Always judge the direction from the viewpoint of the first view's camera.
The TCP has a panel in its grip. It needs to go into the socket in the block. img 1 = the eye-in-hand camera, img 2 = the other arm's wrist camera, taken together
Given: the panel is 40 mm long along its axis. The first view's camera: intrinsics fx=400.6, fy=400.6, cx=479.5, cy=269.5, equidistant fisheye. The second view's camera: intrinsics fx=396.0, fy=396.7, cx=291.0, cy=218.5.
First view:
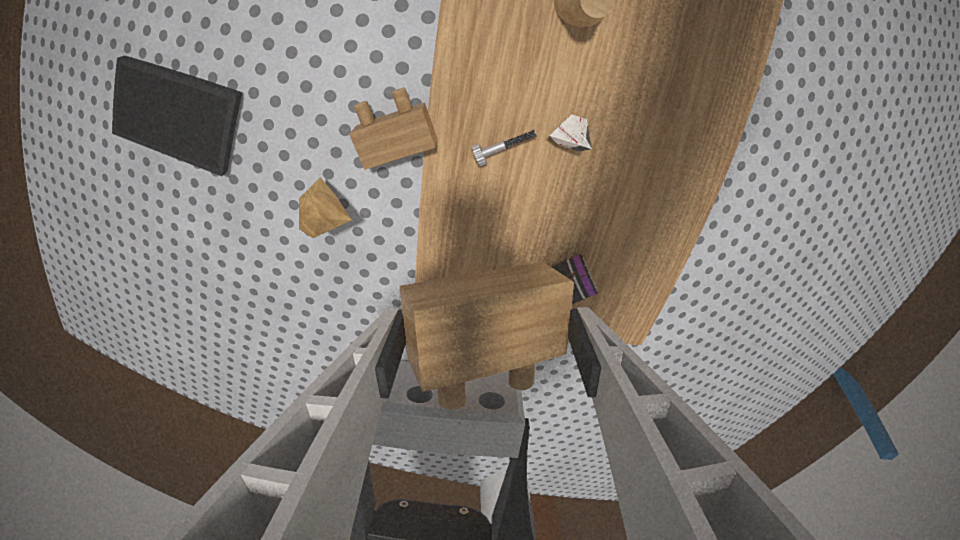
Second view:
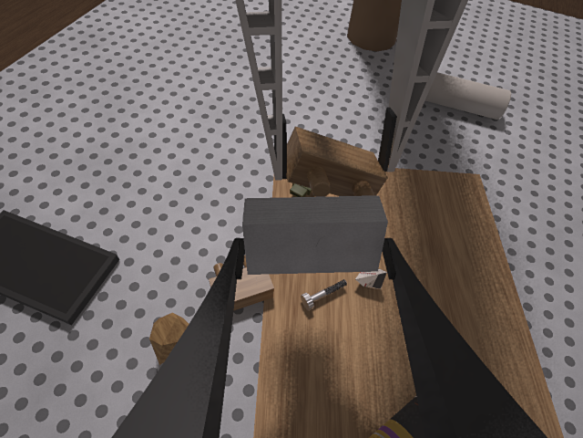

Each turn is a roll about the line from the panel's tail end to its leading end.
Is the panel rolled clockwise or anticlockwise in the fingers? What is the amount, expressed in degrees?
Anticlockwise, 23°

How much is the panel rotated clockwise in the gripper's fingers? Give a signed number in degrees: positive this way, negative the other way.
-23
